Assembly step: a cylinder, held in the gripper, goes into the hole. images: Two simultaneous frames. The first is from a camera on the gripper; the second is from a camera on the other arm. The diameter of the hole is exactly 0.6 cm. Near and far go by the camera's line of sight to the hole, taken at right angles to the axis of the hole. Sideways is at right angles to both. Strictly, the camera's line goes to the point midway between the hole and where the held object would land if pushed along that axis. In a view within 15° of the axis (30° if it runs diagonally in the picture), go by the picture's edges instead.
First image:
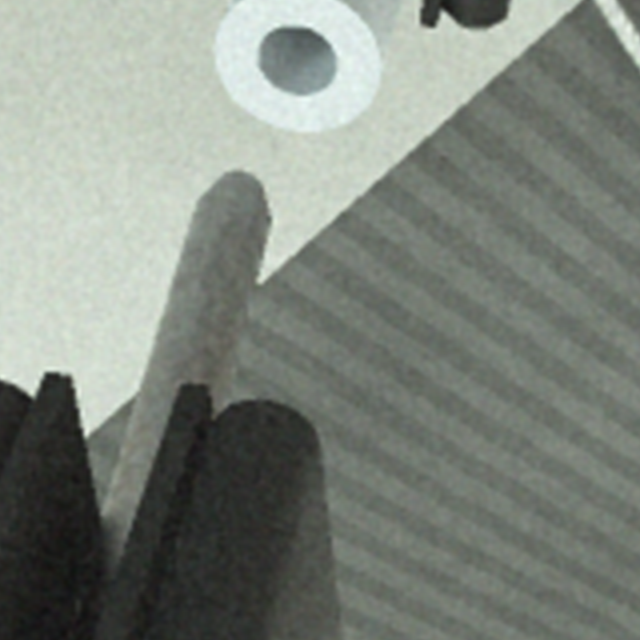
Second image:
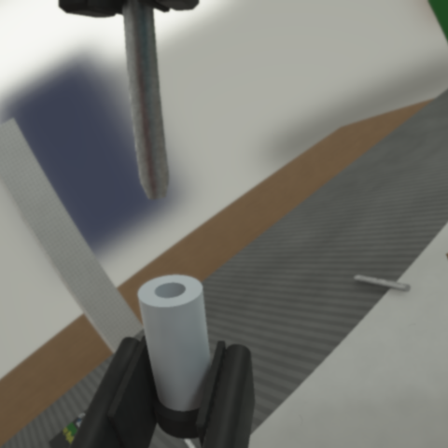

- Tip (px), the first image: (240, 190)
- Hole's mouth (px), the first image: (297, 60)
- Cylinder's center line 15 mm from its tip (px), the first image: (198, 341)
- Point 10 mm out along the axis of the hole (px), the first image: (270, 138)
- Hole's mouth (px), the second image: (170, 290)
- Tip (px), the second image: (157, 196)
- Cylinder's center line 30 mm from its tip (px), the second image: (138, 13)
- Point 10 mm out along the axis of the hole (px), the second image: (163, 240)
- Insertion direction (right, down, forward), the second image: [0.00, 0.92, 0.38]
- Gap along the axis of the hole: 18.7 mm
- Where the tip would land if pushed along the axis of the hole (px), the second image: (168, 294)
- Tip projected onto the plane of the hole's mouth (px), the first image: (294, 38)

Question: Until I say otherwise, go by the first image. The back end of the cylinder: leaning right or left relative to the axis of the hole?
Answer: Right

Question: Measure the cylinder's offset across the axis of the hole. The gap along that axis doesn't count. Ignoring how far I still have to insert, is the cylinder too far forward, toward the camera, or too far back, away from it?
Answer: It's too far forward.

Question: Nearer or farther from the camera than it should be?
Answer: nearer

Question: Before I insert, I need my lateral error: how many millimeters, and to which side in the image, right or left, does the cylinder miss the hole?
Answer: 0.7 mm, left
